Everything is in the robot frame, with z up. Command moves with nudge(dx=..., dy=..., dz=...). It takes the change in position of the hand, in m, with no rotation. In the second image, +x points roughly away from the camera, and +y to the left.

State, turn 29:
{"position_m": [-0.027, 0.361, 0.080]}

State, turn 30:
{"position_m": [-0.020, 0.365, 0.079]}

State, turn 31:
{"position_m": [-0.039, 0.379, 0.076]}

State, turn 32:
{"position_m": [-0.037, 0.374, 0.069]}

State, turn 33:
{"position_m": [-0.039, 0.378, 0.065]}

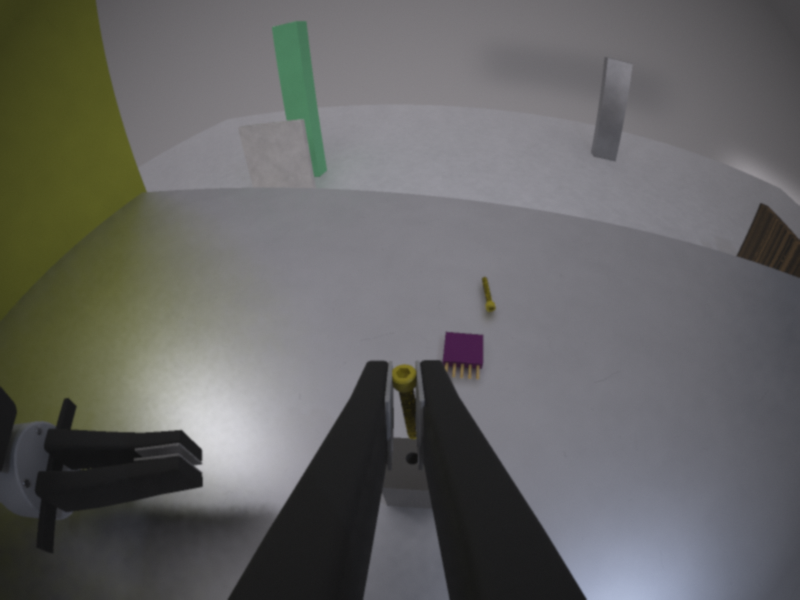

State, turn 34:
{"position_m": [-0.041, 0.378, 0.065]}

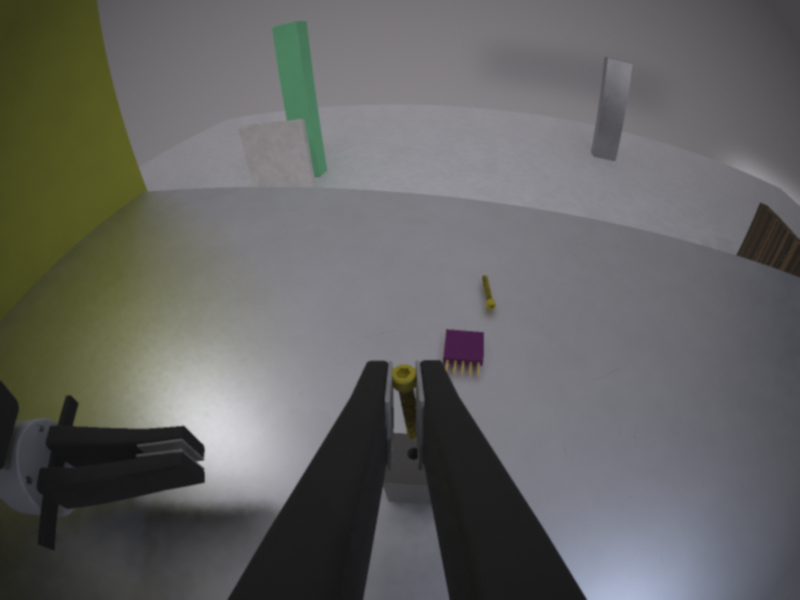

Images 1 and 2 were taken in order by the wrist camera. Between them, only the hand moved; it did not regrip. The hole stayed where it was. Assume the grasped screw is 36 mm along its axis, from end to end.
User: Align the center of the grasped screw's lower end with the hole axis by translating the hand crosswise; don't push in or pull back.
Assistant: nudge(dx=0.003, dy=0.001, dz=0.000)
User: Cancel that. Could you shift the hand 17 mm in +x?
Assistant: nudge(dx=0.017, dy=0.000, dz=0.000)
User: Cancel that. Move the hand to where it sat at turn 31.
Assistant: nudge(dx=0.002, dy=0.001, dz=0.011)
